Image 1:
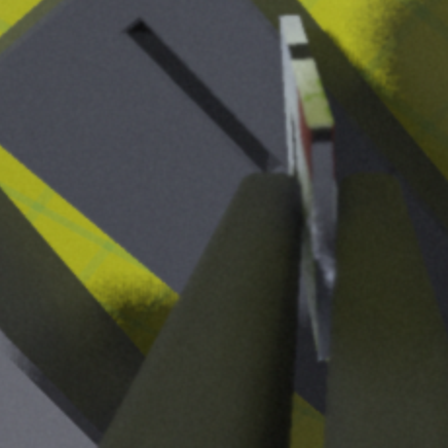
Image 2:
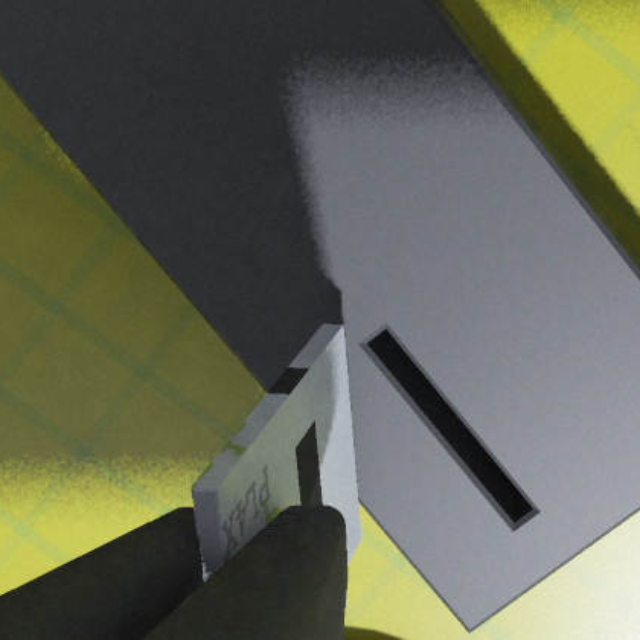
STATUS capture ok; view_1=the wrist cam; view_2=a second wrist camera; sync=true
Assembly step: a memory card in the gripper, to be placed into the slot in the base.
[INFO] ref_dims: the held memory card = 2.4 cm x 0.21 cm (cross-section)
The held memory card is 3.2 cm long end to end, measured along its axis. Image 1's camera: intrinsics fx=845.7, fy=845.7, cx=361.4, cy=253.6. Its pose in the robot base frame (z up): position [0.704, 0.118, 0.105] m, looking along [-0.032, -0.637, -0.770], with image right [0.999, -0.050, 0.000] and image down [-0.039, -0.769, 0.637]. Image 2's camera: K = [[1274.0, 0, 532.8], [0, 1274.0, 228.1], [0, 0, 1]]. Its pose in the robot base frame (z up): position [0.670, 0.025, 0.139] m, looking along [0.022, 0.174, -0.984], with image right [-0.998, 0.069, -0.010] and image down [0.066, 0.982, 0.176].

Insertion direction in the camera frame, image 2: [0.01, -0.18, 0.98]
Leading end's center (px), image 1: (294, 115)
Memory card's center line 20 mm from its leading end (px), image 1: (311, 191)

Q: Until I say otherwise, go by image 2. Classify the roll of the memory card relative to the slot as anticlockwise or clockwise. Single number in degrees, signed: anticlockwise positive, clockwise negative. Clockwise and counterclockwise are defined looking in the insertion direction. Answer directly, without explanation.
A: -37
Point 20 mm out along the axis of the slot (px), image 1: (179, 202)
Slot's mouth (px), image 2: (450, 428)
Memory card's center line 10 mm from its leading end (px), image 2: (311, 483)
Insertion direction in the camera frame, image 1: [0.00, -0.64, 0.77]

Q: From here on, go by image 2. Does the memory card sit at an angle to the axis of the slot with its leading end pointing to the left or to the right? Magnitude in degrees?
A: 5 degrees right

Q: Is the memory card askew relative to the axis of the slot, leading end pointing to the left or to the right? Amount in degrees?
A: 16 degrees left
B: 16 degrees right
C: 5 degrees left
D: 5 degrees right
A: D
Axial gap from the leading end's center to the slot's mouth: 2.0 mm
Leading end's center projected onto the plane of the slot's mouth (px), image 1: (295, 107)
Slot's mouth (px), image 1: (207, 104)
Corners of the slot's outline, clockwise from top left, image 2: (365, 344), (385, 329), (533, 511), (514, 525)
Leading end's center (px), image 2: (343, 433)
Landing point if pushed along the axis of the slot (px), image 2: (346, 426)

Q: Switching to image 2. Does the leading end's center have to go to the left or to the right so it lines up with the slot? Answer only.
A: Right

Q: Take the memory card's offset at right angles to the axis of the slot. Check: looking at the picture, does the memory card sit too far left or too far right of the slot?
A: Too far left

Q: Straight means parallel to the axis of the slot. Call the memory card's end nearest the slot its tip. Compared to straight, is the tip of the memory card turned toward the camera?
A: Yes

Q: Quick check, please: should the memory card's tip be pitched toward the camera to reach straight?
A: No
